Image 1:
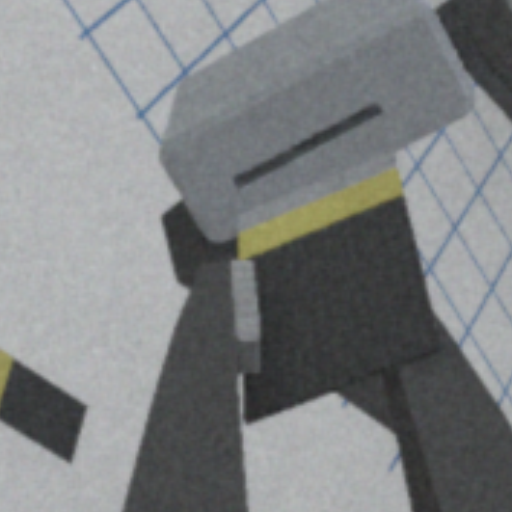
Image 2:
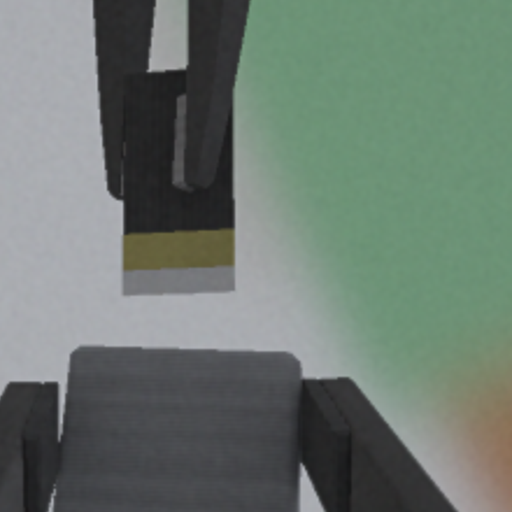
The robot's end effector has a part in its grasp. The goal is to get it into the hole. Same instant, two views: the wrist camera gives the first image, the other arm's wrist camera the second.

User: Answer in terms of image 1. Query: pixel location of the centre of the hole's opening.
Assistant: (306, 147)
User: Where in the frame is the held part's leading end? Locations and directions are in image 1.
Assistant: (315, 186)
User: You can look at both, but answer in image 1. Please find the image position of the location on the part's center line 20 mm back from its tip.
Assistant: (327, 280)
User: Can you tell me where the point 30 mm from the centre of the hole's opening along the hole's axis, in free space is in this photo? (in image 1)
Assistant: (311, 234)
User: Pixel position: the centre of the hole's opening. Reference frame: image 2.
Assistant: (175, 356)
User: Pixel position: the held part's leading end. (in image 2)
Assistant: (178, 293)
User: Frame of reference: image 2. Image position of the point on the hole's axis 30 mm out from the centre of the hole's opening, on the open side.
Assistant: (188, 182)
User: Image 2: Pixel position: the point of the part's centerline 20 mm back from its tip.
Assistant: (178, 172)
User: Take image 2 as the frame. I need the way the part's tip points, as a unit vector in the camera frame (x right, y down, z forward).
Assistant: [-0.01, 0.97, -0.22]
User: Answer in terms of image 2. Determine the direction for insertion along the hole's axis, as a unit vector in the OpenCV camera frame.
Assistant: [-0.08, 0.93, -0.37]
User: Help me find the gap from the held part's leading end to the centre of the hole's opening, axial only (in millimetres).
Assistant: 9.7
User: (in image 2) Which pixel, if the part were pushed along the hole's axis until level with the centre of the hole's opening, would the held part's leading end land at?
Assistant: (173, 353)
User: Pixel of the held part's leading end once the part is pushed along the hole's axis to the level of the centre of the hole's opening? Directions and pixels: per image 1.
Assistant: (313, 161)
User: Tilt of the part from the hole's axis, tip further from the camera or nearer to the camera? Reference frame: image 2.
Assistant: further
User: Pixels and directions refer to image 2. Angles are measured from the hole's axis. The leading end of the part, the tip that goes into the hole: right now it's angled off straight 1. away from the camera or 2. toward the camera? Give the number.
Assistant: 1
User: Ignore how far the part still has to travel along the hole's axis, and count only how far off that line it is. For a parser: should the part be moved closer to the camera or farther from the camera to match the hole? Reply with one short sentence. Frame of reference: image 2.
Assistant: It should be moved farther from the camera.
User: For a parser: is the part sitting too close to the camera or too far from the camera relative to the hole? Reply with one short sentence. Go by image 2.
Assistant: It is too close to the camera.
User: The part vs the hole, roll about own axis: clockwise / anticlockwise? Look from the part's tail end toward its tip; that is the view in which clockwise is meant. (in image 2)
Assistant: clockwise
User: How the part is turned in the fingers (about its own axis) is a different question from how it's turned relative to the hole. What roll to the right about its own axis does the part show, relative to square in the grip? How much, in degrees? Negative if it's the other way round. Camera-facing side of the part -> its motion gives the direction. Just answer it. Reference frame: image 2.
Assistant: 26
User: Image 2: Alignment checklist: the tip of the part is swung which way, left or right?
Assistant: right
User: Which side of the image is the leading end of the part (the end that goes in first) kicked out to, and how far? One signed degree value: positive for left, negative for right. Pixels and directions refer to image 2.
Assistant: -4°
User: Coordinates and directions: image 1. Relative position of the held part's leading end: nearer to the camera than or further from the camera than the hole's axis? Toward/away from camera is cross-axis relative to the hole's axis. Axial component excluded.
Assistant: further
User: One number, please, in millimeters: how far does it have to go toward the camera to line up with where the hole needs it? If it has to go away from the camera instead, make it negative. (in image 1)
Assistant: +1.8 mm
